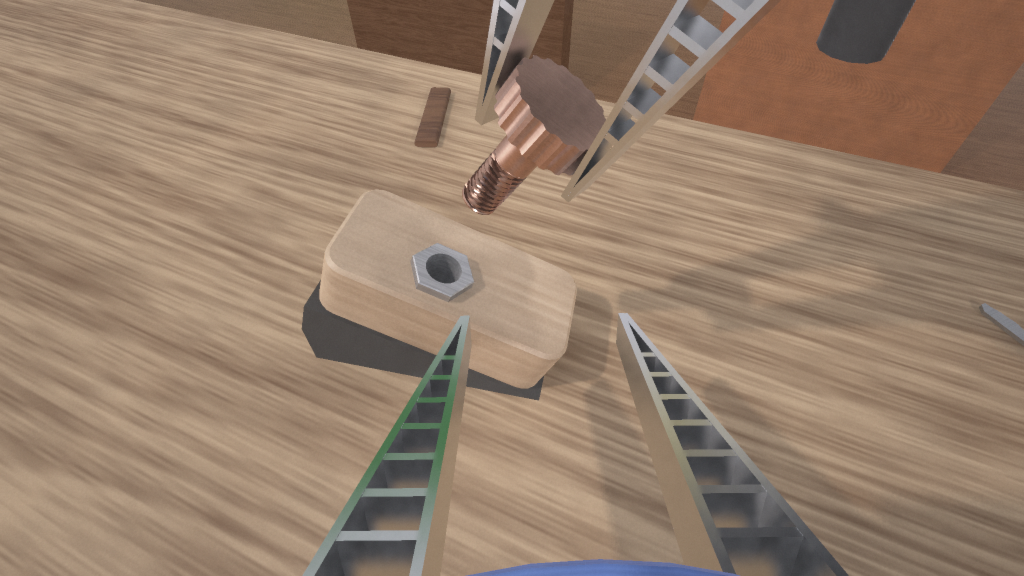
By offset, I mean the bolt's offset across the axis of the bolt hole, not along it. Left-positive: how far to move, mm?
1.1 mm
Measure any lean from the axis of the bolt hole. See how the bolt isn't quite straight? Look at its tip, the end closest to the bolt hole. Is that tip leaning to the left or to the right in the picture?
Left
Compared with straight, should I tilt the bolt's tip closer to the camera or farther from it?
Closer to the camera.
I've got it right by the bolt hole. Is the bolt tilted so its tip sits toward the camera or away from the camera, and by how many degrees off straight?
Tip away from the camera, 2°
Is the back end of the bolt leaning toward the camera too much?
Yes
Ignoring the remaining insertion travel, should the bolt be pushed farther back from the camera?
No.
